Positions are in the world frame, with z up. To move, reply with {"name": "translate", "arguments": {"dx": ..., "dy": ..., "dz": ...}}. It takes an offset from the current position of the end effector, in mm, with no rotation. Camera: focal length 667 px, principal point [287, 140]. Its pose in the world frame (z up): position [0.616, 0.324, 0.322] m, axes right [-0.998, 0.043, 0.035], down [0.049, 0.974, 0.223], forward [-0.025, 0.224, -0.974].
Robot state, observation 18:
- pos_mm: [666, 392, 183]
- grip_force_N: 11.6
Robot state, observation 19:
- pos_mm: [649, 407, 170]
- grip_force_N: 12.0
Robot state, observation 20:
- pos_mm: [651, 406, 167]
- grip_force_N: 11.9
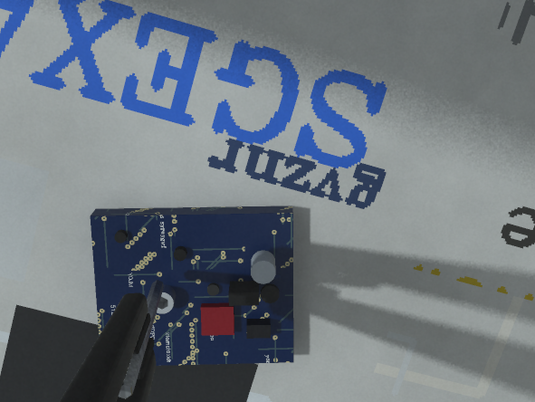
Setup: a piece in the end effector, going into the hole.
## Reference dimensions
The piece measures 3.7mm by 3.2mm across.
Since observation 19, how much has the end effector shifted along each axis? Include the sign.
[2, -1, -3]
